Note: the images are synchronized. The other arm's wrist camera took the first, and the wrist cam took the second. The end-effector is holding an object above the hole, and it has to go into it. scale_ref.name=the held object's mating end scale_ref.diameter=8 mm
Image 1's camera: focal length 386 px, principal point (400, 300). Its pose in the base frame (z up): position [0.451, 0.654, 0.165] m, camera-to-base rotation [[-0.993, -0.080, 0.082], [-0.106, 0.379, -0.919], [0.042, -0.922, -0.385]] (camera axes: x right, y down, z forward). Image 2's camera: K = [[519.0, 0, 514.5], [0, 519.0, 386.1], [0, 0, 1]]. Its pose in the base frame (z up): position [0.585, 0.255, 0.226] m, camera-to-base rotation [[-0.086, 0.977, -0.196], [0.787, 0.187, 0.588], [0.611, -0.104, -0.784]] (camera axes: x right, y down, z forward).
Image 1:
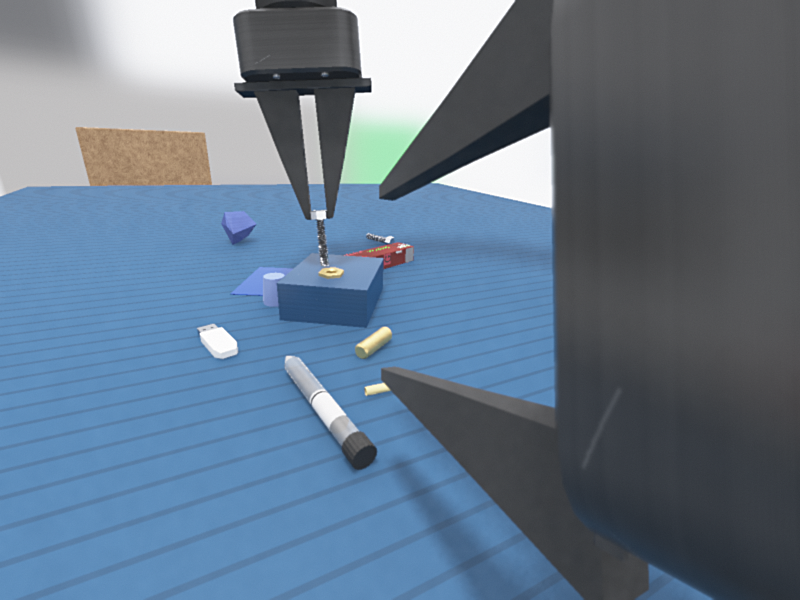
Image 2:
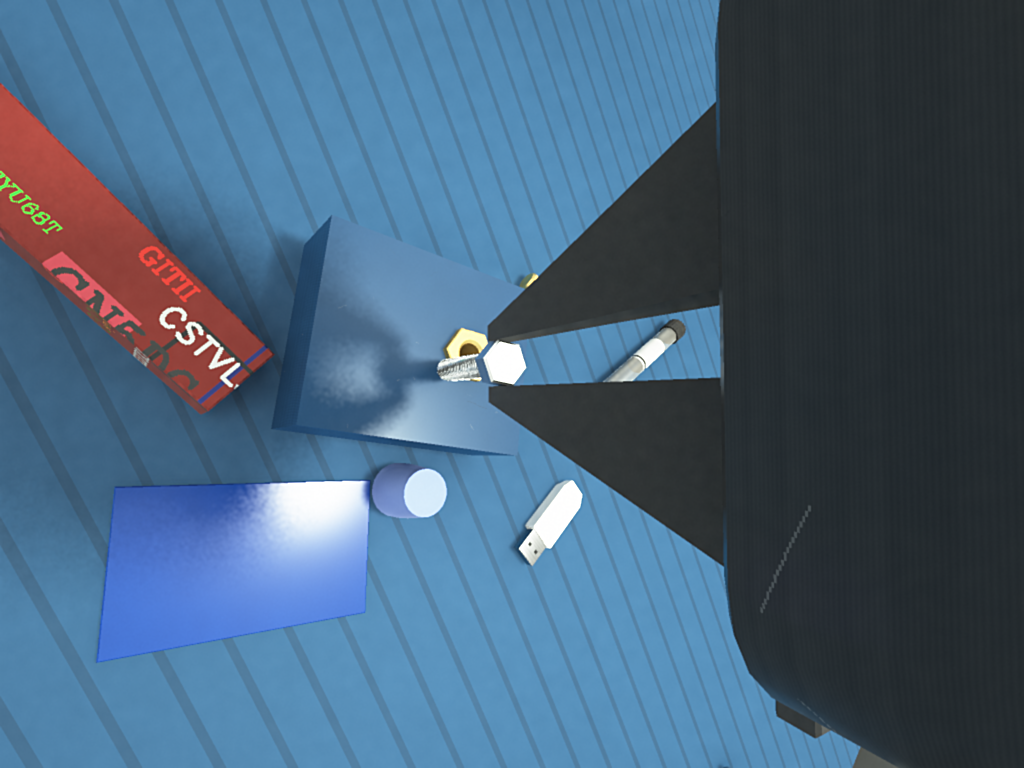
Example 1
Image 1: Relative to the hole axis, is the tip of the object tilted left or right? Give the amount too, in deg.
4° right
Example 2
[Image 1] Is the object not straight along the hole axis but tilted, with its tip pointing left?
No
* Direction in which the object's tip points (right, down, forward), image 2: [-0.49, 0.02, 0.87]
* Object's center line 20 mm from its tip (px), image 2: (469, 367)
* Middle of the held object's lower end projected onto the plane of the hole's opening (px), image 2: (445, 370)
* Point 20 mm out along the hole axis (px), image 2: (502, 345)
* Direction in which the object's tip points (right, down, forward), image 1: [0.06, 0.97, 0.25]
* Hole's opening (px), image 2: (471, 354)
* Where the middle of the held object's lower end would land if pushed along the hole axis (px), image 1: (324, 266)
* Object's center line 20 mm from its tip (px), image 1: (322, 242)
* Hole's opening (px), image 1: (331, 271)
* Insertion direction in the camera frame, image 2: [-0.61, 0.10, 0.78]
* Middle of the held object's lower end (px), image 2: (446, 370)
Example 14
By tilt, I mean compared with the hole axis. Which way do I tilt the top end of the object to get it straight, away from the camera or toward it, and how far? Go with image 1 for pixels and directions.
Toward the camera, 9 degrees
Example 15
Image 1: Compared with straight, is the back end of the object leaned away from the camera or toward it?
Away from the camera
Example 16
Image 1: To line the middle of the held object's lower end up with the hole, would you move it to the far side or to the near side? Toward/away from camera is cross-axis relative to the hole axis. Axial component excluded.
Near side
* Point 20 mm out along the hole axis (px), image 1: (330, 247)
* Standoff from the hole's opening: 0.0008 m
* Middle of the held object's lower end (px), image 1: (324, 265)
